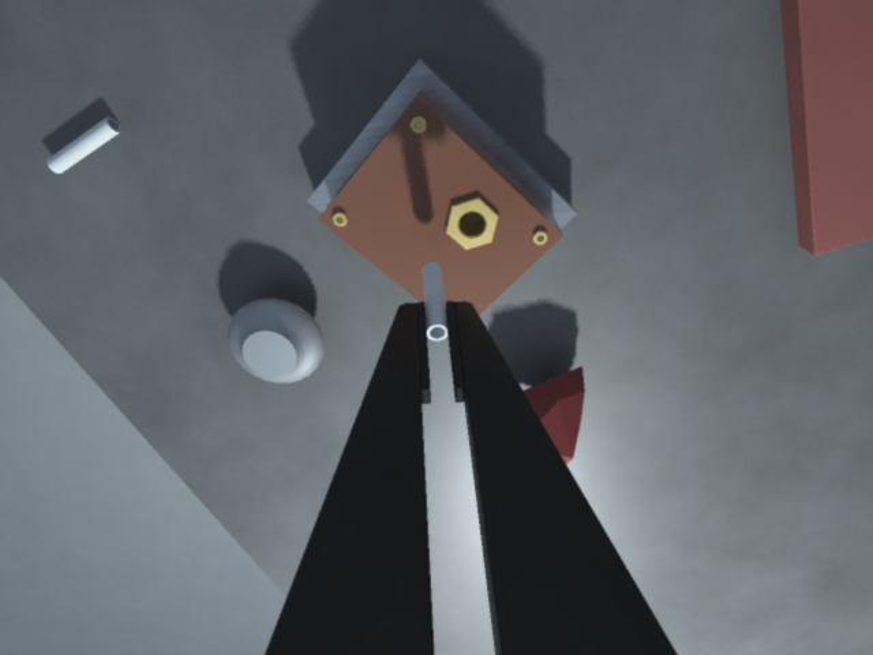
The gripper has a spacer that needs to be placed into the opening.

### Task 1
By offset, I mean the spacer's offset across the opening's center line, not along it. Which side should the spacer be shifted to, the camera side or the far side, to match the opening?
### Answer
The camera side, 12 mm.

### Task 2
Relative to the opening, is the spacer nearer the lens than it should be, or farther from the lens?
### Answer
Farther

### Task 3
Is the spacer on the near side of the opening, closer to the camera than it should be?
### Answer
No

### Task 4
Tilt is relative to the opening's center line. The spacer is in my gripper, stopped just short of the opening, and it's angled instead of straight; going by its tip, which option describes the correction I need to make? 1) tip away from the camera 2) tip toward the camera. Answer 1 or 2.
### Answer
1

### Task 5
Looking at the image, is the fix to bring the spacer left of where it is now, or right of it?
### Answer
The fix is to bring it right.

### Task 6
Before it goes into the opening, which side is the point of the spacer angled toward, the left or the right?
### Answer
It's angled toward the left.

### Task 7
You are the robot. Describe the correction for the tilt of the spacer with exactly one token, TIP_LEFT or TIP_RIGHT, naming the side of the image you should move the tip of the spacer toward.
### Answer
TIP_RIGHT
